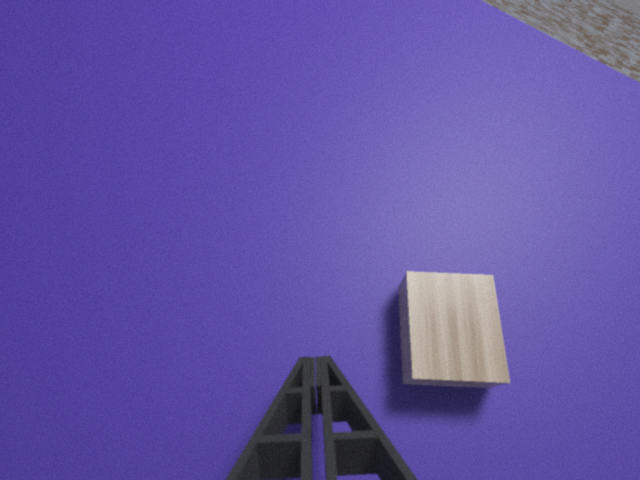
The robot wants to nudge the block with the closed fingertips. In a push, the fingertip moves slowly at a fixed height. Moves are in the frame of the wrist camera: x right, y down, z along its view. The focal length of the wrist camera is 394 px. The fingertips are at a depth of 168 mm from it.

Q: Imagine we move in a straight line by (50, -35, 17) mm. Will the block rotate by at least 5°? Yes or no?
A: Yes

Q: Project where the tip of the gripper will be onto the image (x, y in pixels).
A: (422, 283)

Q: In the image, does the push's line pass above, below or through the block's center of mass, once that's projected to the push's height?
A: Above it

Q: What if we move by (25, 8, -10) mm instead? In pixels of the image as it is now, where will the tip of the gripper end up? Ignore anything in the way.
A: (376, 397)

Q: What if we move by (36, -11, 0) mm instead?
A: (399, 344)

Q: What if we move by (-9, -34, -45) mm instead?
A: (283, 310)

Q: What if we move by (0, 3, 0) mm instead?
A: (315, 378)

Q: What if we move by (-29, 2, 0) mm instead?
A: (248, 374)

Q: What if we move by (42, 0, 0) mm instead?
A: (413, 370)
